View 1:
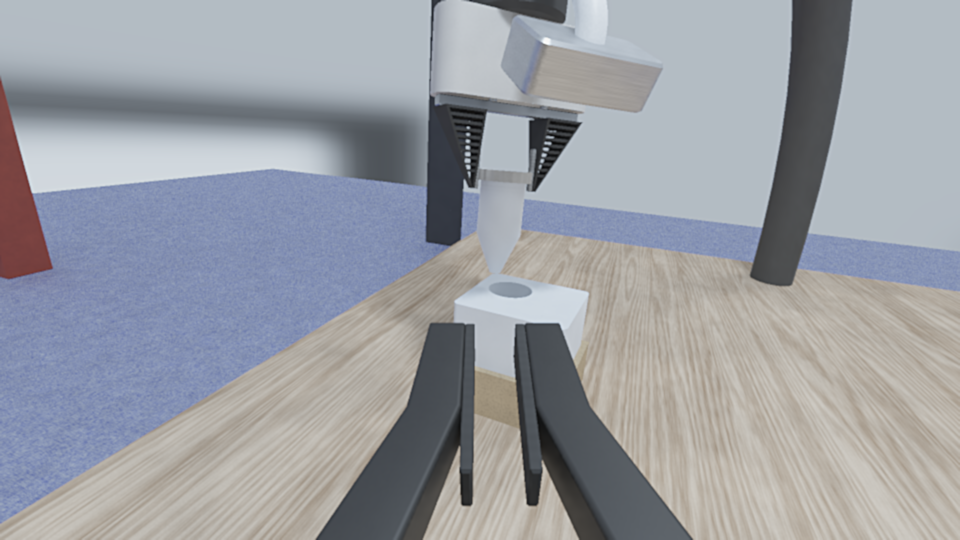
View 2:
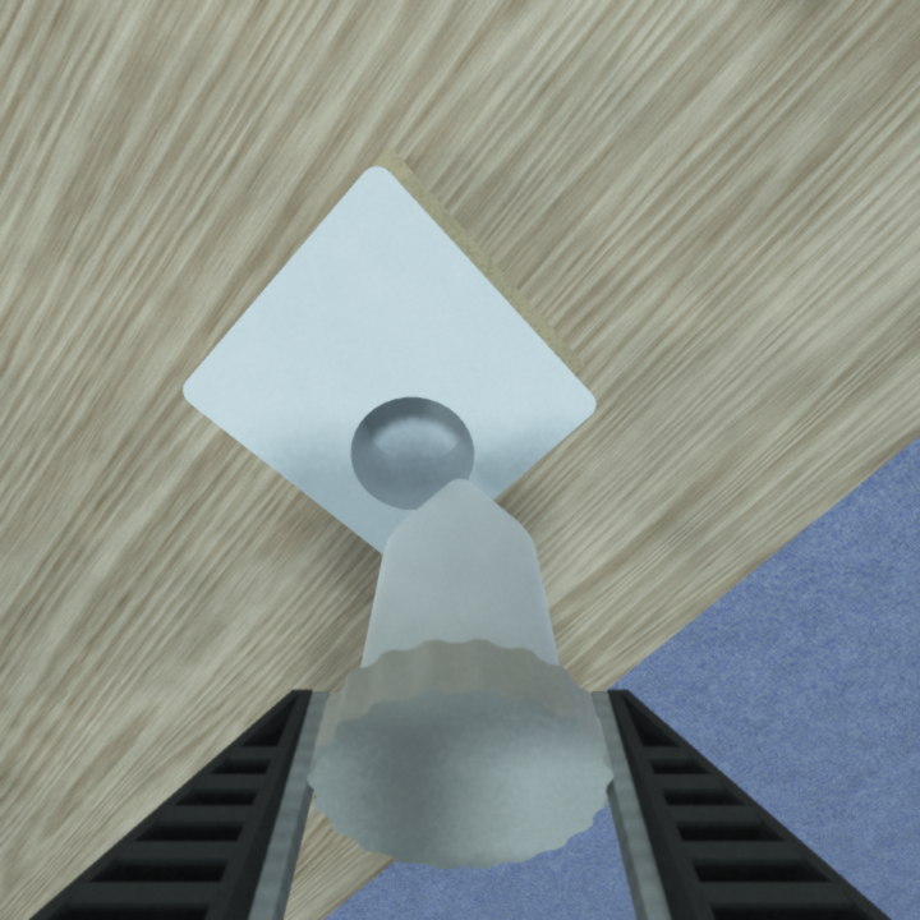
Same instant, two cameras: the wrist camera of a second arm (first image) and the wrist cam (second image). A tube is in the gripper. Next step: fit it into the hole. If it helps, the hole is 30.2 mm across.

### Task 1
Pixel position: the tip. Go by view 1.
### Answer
(494, 271)
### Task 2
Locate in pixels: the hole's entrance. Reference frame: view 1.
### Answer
(510, 289)
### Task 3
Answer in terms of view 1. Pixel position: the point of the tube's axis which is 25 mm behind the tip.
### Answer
(498, 235)
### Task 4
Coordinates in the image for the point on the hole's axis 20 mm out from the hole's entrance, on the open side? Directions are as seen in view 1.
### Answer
(513, 261)
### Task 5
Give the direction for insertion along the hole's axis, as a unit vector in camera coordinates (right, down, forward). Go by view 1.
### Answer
[-0.07, 0.94, 0.33]
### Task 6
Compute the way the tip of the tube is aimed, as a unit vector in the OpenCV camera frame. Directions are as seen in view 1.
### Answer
[-0.08, 0.97, 0.24]
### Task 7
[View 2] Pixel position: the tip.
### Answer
(460, 492)
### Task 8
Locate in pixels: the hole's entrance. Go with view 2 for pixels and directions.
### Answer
(412, 456)
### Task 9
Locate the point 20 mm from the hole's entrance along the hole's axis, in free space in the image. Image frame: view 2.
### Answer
(410, 494)
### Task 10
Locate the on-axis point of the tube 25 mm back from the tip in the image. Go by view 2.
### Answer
(460, 563)
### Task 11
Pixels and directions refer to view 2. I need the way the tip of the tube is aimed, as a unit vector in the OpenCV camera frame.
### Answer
[0.00, -0.48, 0.88]
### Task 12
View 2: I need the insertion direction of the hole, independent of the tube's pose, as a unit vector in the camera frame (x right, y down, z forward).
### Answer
[-0.05, -0.41, 0.91]
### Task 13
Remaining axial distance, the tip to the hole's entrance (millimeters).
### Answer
12 mm
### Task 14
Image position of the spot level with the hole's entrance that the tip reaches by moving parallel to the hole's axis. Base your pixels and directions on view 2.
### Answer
(457, 469)
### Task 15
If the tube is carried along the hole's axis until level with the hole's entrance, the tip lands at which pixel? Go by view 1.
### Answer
(493, 288)
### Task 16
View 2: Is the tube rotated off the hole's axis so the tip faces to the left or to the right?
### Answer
Right
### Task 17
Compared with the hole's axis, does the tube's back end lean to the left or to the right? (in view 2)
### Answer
Left
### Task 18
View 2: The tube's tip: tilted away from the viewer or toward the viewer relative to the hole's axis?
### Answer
Toward
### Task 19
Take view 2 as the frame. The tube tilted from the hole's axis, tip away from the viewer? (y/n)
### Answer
No
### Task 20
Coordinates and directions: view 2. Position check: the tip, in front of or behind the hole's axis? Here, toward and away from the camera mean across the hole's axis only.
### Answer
Behind
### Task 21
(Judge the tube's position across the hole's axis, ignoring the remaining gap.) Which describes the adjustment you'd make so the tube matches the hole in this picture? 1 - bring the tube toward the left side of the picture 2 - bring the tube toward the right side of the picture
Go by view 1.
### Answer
2
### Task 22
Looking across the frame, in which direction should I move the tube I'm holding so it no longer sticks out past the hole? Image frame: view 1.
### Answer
To the right.
